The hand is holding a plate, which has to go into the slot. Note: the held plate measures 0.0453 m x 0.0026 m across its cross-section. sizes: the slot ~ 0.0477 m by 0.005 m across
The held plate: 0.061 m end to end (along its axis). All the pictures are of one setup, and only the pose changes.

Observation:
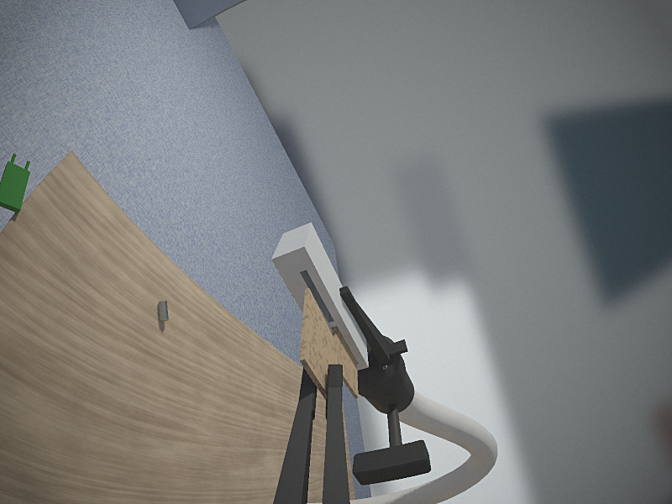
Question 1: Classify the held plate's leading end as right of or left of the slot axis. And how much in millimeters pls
3.7 mm right
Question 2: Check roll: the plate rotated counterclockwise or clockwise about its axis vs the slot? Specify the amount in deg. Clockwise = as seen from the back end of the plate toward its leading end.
3° clockwise
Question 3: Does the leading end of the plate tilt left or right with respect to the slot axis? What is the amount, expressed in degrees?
3° left
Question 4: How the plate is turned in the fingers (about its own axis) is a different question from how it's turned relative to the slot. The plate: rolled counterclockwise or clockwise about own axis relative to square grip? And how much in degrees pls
20° counterclockwise
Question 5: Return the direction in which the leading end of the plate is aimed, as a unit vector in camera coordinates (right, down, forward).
[-0.05, -0.39, 0.92]

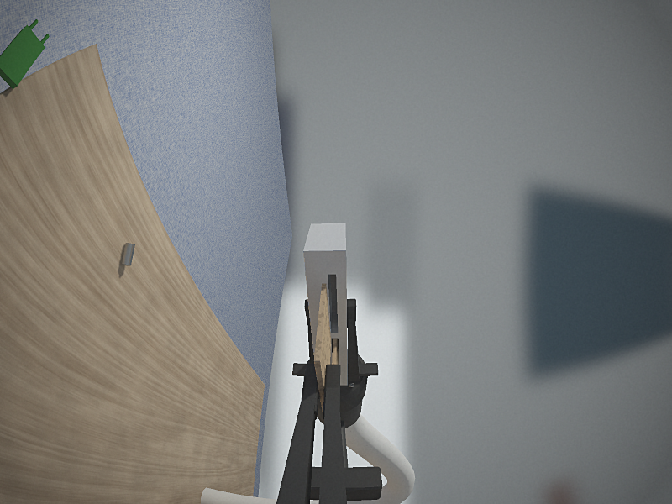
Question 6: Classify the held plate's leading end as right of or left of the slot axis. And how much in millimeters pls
3.9 mm left
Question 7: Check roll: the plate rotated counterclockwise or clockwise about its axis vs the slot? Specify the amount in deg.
1° counterclockwise
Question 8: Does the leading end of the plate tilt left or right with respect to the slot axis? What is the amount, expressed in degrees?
0°
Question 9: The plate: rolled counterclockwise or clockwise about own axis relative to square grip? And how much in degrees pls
3° counterclockwise
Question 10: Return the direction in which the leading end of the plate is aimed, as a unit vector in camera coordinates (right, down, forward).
[0.01, -0.45, 0.90]

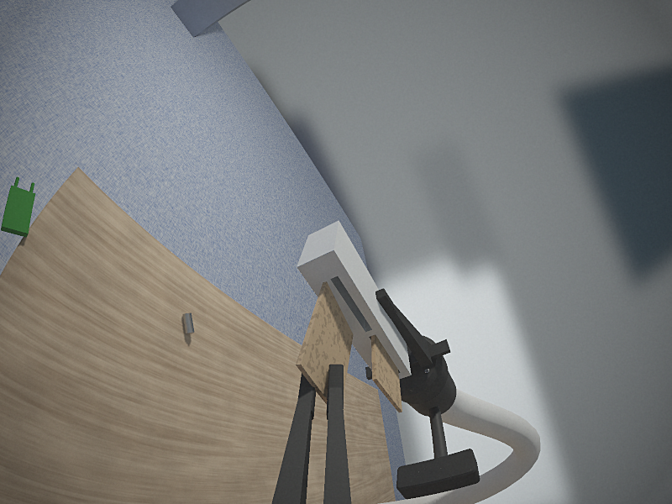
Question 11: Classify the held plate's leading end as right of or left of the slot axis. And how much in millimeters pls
8.3 mm left
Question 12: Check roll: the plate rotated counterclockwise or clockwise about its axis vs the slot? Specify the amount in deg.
7° clockwise
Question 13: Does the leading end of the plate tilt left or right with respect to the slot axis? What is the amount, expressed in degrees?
5° right
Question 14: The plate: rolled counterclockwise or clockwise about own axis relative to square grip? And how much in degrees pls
22° counterclockwise
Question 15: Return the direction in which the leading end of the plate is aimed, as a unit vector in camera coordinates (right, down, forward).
[0.16, -0.50, 0.85]

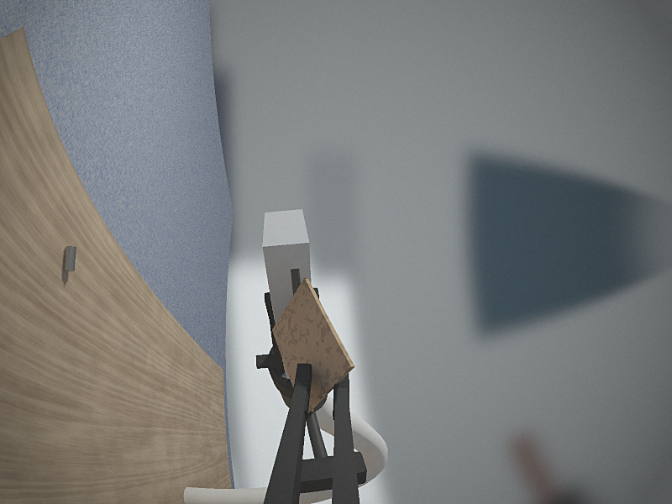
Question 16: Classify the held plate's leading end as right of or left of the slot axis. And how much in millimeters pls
5.8 mm left
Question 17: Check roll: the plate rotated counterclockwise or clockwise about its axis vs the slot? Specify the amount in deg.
31° clockwise
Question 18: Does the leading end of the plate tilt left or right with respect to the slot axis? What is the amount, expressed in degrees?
13° left
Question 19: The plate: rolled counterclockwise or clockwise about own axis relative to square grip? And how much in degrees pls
34° clockwise
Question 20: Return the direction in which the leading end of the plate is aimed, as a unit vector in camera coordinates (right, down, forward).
[-0.40, -0.58, 0.71]

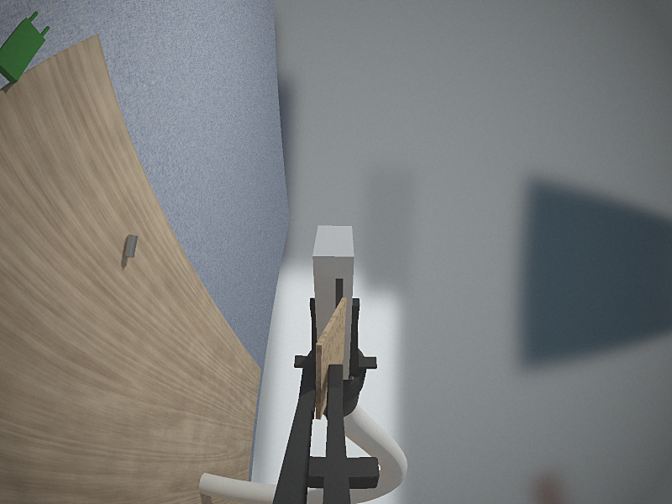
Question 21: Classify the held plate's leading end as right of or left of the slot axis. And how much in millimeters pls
2.7 mm right
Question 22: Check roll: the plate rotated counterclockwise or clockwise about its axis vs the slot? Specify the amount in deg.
0°
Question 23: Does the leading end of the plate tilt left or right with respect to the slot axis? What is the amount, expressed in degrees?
11° right
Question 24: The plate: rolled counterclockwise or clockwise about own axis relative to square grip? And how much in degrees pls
2° clockwise
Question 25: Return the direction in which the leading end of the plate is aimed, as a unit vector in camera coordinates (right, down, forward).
[0.21, -0.19, 0.96]

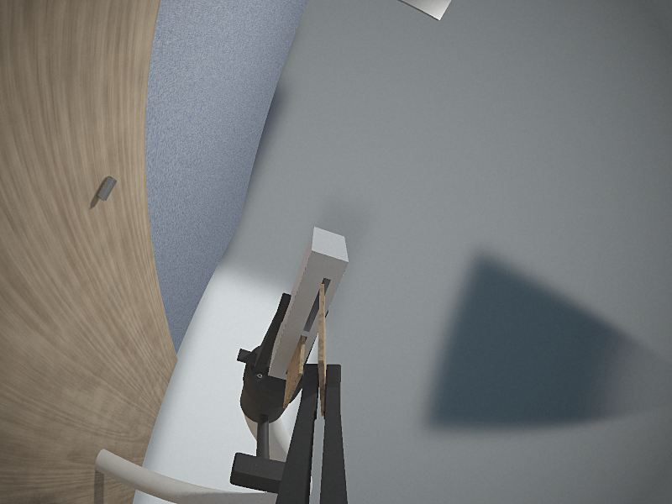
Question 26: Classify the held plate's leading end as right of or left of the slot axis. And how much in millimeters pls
4.6 mm right
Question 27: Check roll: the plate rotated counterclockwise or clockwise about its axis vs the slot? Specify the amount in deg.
20° counterclockwise
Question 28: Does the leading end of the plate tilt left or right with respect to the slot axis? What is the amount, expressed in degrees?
0°
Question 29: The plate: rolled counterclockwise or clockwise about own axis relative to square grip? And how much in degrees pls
0°
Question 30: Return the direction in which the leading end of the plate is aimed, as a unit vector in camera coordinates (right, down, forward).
[-0.03, -0.43, 0.90]

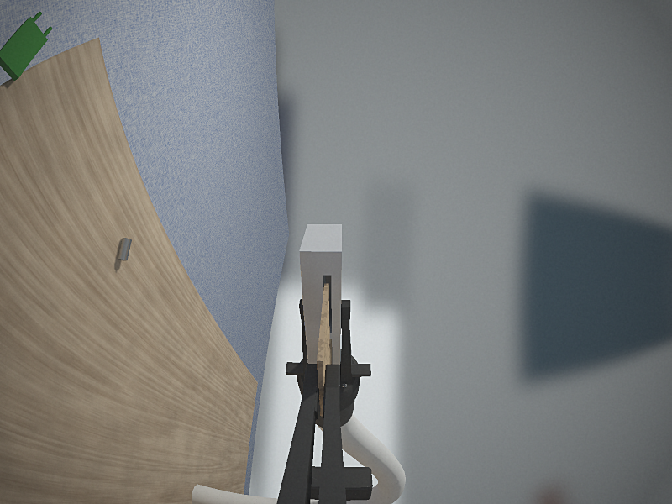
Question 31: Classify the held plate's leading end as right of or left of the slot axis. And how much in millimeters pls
0.0 mm
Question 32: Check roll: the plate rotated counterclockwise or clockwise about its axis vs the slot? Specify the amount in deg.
0°
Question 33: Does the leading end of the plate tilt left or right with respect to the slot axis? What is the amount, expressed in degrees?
0°
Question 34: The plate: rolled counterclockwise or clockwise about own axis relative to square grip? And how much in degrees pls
0°
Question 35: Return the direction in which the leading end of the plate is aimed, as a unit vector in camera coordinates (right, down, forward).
[0.02, -0.45, 0.90]

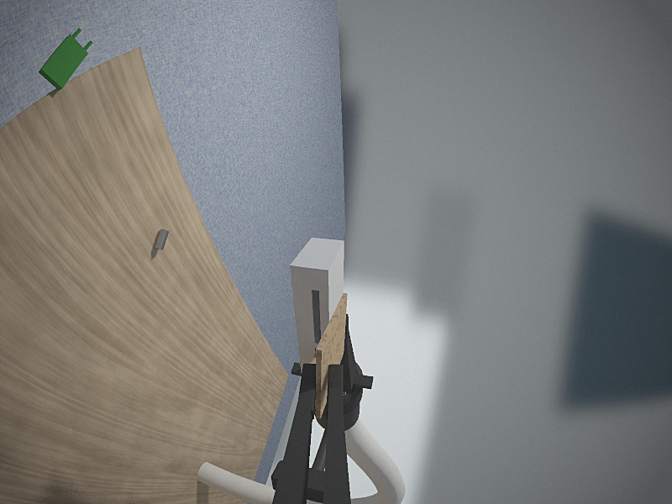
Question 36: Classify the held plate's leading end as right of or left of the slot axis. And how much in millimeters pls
17.9 mm right
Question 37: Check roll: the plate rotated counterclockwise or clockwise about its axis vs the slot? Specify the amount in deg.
0°
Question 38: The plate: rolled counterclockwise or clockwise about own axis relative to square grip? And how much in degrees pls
2° clockwise
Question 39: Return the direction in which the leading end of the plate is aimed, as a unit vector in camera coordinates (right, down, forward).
[0.22, -0.27, 0.94]
